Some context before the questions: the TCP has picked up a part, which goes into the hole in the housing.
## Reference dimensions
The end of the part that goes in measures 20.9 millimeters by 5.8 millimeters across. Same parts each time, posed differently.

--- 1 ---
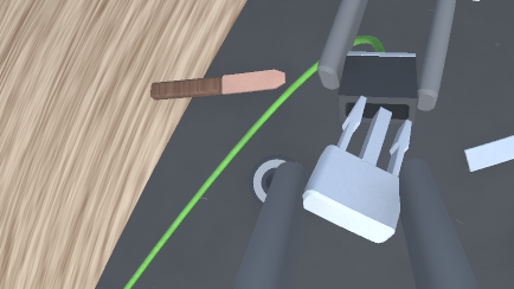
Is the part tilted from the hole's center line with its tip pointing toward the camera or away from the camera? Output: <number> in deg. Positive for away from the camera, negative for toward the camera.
+0.1
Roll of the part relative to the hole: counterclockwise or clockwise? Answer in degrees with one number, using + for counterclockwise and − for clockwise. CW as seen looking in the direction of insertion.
-26.0
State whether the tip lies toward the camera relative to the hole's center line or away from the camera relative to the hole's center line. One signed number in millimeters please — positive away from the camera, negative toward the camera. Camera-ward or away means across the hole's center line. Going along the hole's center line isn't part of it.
-4
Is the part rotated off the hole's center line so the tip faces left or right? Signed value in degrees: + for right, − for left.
+9.3
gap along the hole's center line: 7 mm

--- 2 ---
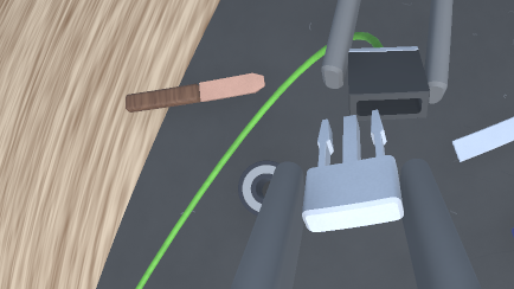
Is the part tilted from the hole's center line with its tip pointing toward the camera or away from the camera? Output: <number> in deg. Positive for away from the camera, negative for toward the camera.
+7.5
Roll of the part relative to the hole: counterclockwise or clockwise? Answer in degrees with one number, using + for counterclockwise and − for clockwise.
+11.6
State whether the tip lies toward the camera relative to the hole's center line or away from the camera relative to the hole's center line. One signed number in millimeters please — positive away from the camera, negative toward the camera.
+2
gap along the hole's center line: 4 mm

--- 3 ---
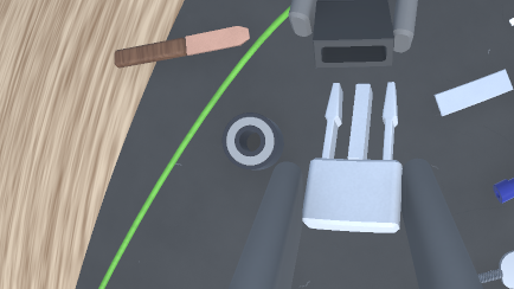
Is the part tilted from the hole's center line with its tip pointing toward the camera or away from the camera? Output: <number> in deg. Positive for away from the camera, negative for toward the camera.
-15.3
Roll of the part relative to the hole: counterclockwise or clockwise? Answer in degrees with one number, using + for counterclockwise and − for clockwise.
+8.7
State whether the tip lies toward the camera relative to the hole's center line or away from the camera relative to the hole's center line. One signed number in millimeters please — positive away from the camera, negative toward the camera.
0
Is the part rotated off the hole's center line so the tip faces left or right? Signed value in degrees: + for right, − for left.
+7.6
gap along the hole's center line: 17 mm
